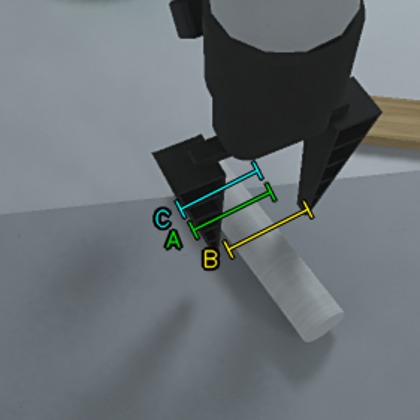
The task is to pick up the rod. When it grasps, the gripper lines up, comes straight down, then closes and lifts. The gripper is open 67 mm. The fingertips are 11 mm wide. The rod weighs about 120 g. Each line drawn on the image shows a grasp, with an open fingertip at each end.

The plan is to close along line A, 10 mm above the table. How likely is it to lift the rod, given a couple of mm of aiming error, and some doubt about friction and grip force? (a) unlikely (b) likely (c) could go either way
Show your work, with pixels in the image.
Open fingertips: (193, 230) and (270, 192)
Way in: clear.
The fingers overlap it by 22 mm from their tips.
Width at the pads: 31 mm
Once gripped, the pads press on it head-on.
Weight: about 120 g
Center of mass: (256, 238), 32 mm horizontally from the middle of where it's gripped
The pads can hold that.
Answer: b
